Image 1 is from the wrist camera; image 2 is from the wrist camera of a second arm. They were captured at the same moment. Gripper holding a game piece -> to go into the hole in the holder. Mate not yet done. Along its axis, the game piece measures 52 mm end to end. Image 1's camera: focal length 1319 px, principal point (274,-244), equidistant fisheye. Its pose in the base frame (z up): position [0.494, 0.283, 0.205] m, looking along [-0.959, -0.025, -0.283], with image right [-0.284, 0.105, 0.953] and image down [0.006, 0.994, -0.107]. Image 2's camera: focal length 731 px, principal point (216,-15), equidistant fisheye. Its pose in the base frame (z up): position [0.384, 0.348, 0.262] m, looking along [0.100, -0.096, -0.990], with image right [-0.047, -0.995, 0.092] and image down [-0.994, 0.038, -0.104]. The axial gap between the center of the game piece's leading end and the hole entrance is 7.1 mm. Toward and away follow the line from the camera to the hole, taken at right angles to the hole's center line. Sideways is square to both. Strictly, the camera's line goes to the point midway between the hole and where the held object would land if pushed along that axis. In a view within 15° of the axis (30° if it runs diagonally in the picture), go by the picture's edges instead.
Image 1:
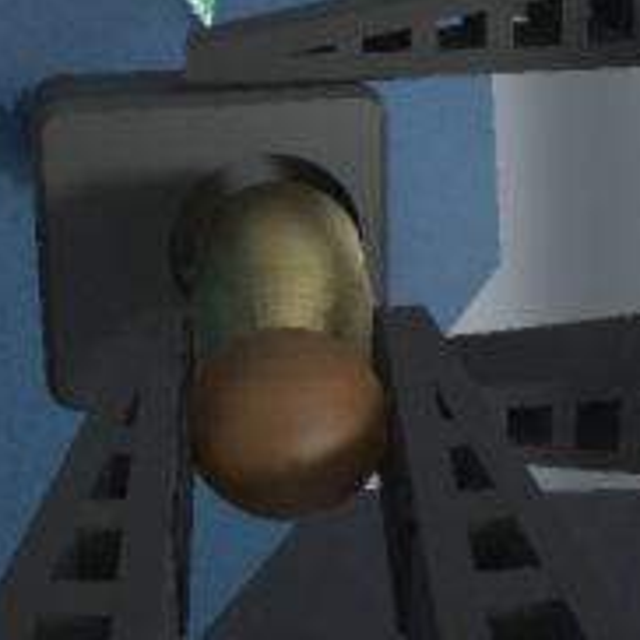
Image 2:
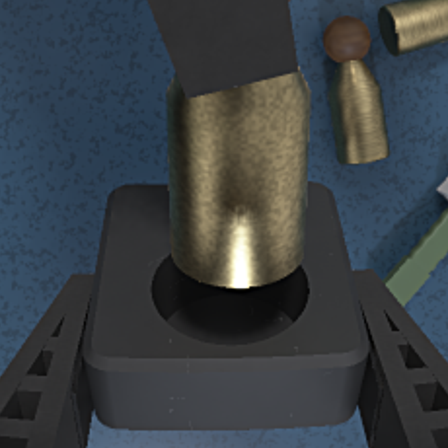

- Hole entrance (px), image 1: (266,246)
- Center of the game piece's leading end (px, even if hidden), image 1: (277,257)
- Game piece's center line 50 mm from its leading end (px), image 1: (288,459)
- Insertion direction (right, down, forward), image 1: [-0.19, 0.04, 0.98]
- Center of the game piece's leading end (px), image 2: (237,252)
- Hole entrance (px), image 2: (230,286)
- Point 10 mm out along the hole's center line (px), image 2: (230,238)
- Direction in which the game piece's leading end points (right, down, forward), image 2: [0.01, 0.98, 0.20]
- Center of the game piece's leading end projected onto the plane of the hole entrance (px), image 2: (236,286)
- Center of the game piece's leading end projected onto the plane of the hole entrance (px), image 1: (266,239)
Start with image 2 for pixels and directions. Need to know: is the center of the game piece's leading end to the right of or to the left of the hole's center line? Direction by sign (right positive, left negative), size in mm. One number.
1.0
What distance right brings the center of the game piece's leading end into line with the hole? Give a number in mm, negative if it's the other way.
-1.0
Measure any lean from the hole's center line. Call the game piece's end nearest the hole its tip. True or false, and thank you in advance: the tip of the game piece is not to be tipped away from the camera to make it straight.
False
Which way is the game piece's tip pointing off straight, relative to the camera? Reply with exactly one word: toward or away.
toward
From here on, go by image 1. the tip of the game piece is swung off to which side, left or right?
right
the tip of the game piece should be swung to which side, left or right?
left
